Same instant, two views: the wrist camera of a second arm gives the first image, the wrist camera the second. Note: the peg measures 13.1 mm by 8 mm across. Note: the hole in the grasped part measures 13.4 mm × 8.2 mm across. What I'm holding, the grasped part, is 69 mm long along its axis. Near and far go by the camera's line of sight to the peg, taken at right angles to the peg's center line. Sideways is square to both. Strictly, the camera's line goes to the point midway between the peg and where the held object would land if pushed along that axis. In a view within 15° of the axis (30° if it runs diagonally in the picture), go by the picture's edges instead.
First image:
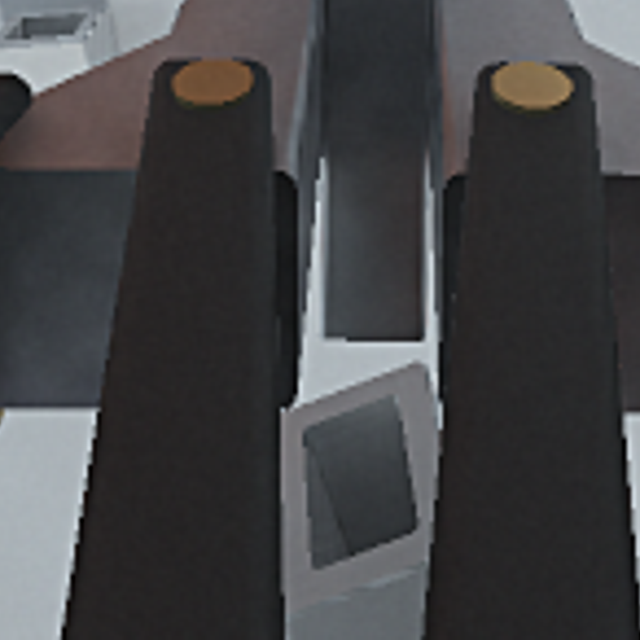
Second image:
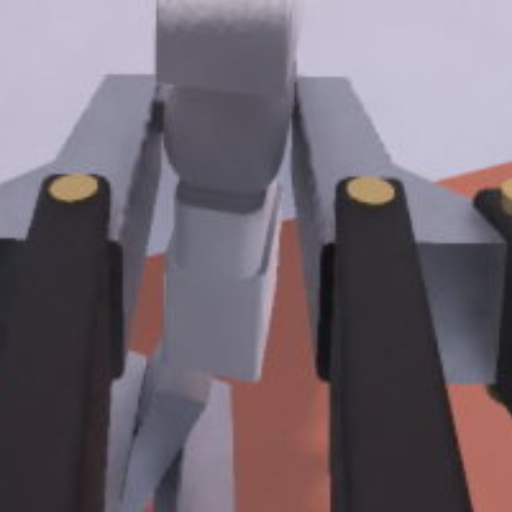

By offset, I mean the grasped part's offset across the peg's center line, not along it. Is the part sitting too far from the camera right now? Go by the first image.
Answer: No
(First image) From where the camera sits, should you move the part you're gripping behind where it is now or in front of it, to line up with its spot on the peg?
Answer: Behind
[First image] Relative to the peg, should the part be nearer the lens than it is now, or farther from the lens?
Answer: Farther
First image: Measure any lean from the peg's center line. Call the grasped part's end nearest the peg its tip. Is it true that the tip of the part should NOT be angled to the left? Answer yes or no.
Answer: yes
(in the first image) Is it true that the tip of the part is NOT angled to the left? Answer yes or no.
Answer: no
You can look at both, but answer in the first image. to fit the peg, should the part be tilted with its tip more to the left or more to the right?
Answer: right
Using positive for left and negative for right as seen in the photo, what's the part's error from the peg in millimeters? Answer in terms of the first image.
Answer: +1 mm
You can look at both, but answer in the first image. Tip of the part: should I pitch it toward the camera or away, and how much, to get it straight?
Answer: Away, 9°
